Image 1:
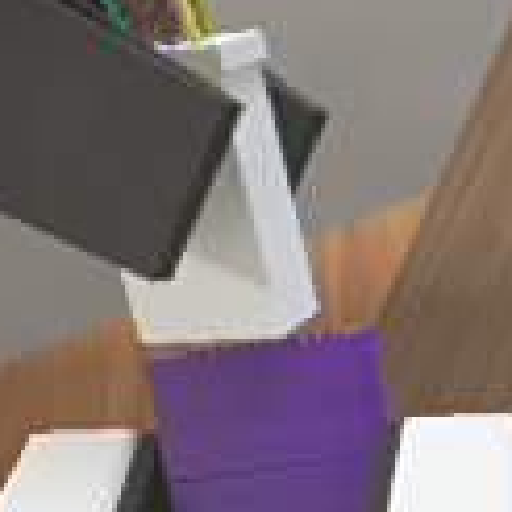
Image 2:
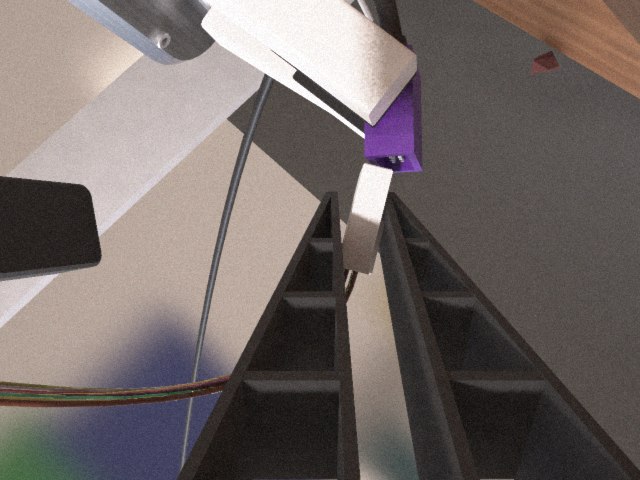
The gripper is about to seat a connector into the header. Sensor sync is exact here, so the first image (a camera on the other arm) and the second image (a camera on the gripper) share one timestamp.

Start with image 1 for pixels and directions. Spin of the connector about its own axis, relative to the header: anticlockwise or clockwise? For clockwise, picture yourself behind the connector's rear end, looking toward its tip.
clockwise
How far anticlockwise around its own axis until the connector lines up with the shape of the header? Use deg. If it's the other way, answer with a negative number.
17
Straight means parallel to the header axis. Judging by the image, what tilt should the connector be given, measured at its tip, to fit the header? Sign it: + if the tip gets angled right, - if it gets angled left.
-4°
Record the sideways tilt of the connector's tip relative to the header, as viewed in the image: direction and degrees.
Right, 4°
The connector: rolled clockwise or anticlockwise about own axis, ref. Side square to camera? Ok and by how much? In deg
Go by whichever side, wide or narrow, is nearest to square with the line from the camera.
33° clockwise
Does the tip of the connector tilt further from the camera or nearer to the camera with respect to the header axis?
further
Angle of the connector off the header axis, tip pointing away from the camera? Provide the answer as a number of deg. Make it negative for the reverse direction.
14
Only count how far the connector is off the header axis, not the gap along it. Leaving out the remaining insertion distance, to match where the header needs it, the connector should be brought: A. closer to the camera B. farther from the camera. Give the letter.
B
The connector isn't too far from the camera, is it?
No, it isn't.
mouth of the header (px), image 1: (262,343)
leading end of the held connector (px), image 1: (231,329)
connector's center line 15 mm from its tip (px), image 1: (184,153)
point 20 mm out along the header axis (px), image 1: (220,110)
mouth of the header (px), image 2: (395,164)
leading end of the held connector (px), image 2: (375,171)
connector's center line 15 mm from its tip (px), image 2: (359,234)
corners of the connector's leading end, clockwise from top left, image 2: (364,162), (393,169), (386,179), (360,172)
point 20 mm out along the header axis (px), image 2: (396,250)
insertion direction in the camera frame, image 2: [0.00, -0.99, 0.10]
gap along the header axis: 2 mm
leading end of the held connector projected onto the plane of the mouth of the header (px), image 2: (375,164)
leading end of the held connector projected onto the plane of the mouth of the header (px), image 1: (235,348)
